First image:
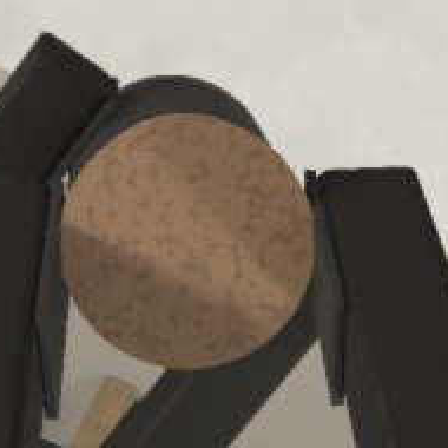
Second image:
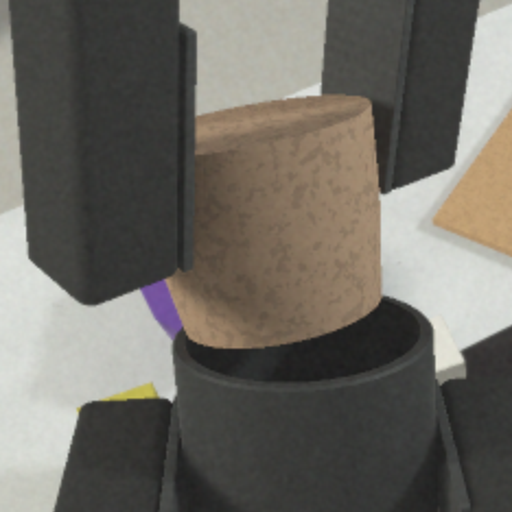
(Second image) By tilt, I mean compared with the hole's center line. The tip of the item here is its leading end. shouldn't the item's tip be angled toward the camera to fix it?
no
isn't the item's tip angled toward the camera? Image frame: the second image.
yes
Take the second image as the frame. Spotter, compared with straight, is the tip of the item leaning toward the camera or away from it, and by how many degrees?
Toward the camera, 3°
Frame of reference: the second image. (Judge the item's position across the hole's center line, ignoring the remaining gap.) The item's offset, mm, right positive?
-2.4 mm
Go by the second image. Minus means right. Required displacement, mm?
-2.4 mm
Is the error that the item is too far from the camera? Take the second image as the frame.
Yes
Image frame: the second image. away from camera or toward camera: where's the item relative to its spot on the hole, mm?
away from camera, 3.3 mm
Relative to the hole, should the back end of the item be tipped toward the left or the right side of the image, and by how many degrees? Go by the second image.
Toward the right side, 7 degrees
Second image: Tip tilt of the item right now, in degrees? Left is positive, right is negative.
-7°
